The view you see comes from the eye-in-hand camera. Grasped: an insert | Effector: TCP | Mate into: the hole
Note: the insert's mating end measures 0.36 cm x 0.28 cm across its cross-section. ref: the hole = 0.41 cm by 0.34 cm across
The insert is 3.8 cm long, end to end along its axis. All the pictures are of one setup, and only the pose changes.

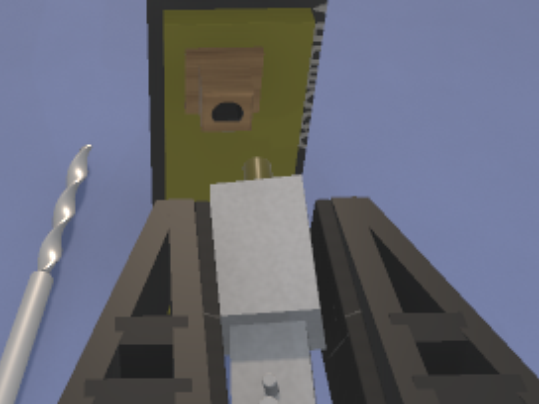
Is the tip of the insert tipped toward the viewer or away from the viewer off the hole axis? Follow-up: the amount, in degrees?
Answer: Toward, 2 degrees
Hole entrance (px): (227, 114)

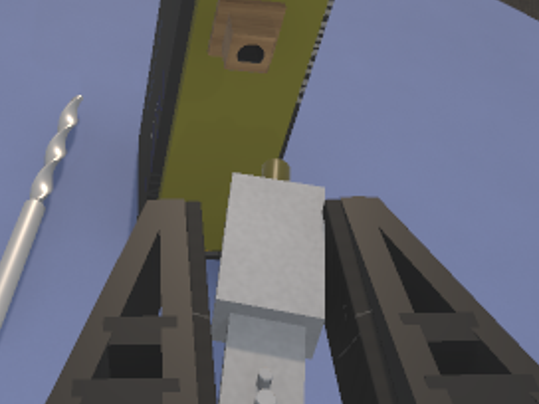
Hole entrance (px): (250, 55)

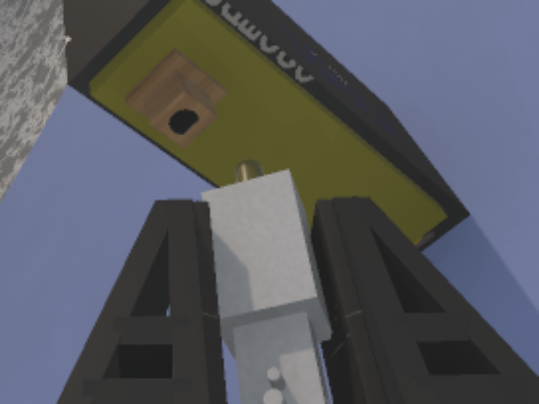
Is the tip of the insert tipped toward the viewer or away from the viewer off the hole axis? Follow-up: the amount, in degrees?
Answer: Toward, 4 degrees
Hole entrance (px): (184, 122)

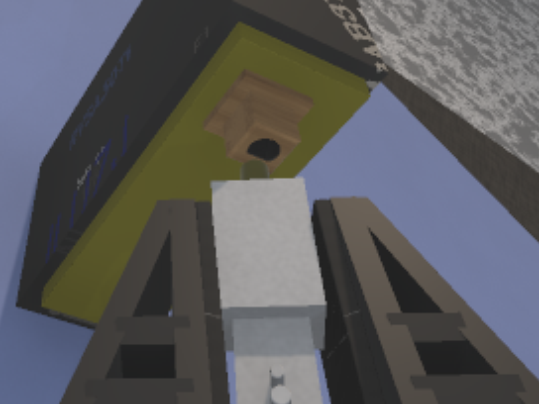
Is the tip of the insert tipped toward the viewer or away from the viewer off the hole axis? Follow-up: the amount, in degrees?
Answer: Away, 2 degrees
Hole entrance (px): (263, 150)

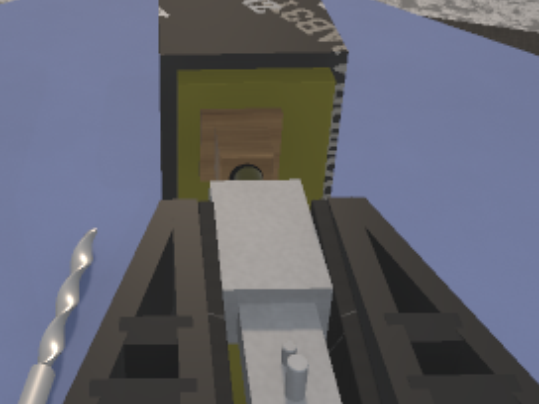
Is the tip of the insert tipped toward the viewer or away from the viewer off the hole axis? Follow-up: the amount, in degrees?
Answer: 0 degrees
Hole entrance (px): (246, 177)

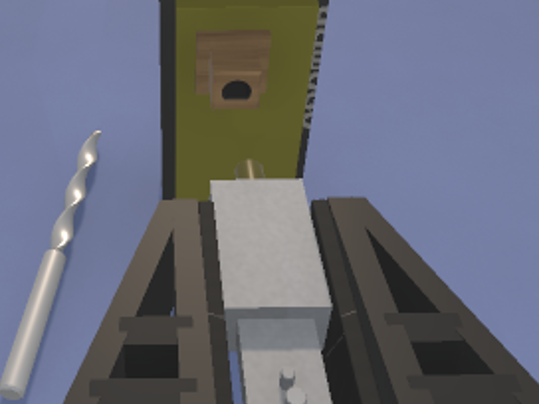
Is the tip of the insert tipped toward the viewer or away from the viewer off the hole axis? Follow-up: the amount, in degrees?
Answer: 0 degrees
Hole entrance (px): (236, 92)

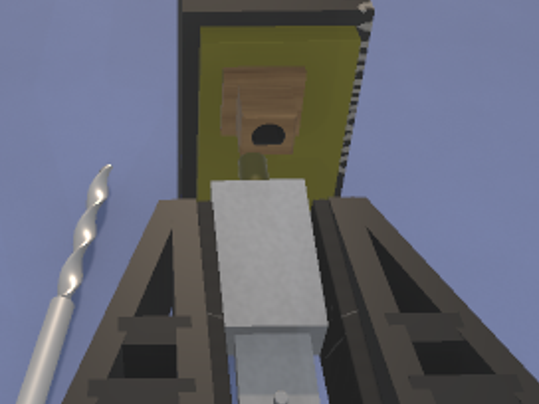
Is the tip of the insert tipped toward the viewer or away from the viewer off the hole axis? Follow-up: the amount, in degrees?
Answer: Toward, 11 degrees
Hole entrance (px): (268, 136)
